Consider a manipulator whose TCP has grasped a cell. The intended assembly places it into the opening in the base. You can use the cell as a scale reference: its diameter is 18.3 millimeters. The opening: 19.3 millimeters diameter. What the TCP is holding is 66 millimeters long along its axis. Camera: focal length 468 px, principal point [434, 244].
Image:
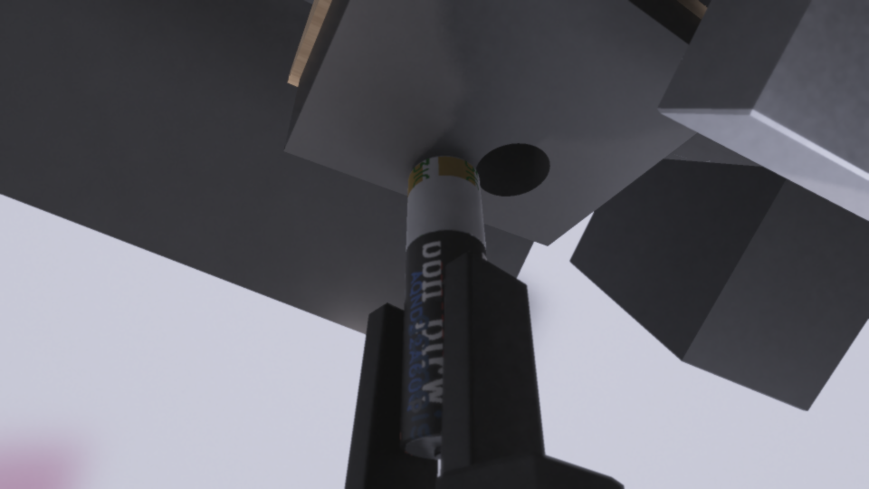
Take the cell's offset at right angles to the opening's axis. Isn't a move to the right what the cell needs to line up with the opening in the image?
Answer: Yes
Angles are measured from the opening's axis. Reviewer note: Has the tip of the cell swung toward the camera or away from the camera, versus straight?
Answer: The tip has swung 2° away from the camera.
